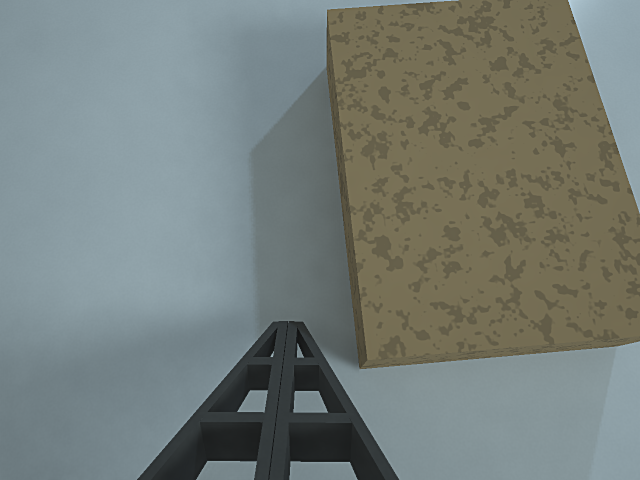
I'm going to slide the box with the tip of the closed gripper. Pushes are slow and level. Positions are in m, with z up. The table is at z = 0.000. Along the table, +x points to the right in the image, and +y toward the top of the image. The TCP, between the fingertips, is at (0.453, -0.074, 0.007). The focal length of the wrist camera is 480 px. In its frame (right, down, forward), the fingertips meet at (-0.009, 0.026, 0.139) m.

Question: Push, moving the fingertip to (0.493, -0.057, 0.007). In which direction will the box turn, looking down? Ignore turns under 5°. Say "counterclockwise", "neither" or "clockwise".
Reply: counterclockwise

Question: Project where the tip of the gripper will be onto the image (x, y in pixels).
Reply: (424, 272)

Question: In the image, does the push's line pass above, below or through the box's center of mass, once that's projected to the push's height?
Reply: Below it
